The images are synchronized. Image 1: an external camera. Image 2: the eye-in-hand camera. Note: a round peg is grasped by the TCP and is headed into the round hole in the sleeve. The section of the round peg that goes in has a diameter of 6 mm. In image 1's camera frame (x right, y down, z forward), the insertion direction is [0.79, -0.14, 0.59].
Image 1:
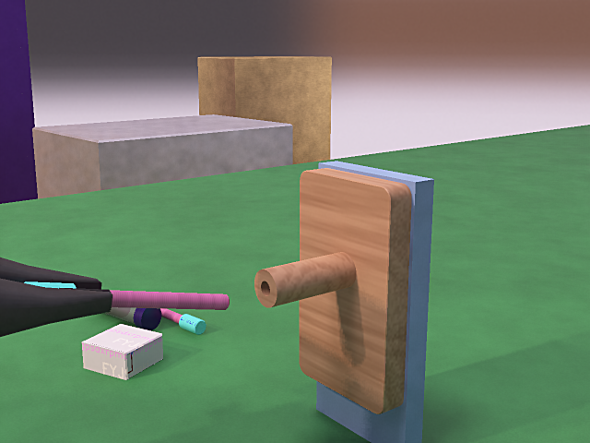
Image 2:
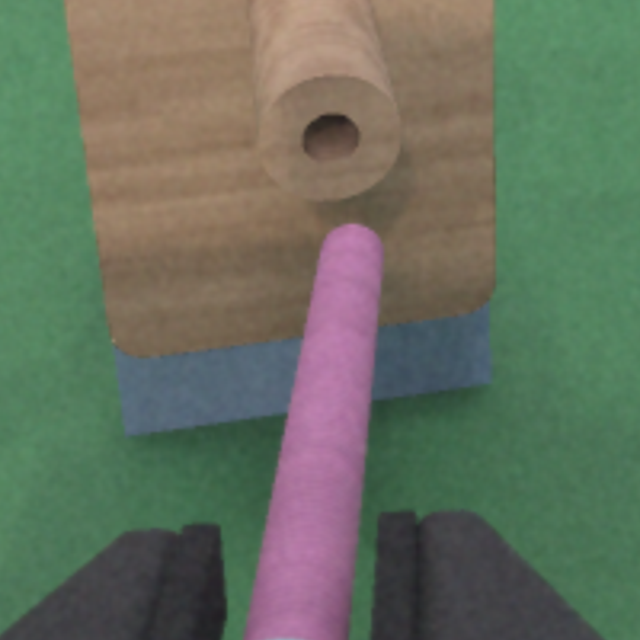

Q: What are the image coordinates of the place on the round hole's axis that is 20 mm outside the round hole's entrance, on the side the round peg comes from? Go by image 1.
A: [222, 299]
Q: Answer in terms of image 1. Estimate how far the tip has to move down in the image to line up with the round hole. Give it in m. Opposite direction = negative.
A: -0.0016
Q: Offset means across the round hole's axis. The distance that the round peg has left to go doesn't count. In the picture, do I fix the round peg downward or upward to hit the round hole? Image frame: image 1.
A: Fix it upward in the picture.
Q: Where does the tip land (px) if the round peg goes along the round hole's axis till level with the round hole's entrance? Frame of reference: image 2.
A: [335, 151]
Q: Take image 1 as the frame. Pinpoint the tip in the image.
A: [226, 302]
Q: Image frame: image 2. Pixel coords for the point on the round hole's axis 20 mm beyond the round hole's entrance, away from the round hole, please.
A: [350, 249]
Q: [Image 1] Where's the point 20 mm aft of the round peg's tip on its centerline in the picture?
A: [177, 300]
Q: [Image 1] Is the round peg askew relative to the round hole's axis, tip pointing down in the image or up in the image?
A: Down
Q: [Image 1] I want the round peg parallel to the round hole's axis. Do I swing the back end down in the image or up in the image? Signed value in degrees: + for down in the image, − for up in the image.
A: +14
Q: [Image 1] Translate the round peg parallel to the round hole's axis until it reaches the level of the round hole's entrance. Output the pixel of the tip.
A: [266, 292]
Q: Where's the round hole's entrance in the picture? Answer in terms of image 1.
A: [265, 288]
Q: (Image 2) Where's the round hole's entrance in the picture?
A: [331, 138]
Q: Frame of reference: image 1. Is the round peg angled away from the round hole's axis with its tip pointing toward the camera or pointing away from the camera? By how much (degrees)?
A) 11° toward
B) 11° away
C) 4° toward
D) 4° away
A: C
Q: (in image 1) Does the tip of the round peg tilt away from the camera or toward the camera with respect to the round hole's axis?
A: Toward
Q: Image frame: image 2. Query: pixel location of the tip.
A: [352, 250]
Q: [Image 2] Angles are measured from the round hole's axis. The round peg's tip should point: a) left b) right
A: a
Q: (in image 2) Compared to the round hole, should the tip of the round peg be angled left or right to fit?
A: Left.
